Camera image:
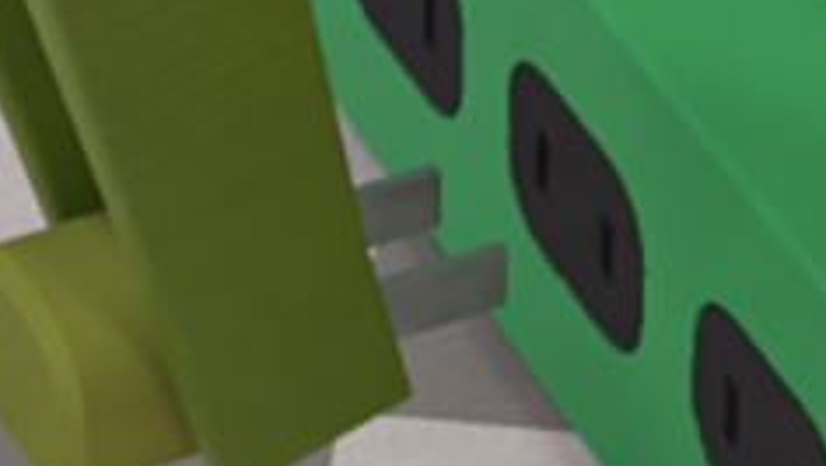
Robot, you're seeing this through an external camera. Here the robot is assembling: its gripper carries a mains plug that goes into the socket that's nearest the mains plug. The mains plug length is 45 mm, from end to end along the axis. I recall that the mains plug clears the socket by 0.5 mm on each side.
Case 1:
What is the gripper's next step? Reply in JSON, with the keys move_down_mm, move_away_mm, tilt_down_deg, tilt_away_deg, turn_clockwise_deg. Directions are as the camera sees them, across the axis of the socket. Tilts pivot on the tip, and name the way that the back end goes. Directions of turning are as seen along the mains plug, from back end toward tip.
{"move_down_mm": 0.6, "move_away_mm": 0.6, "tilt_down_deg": 1, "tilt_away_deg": 2, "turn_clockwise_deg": 3}
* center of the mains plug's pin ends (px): x=472, y=232
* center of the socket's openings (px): x=574, y=206
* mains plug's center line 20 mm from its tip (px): x=271, y=295
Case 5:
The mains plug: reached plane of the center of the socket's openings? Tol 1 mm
no
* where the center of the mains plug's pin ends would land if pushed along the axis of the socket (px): x=574, y=199
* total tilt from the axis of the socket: 2 degrees
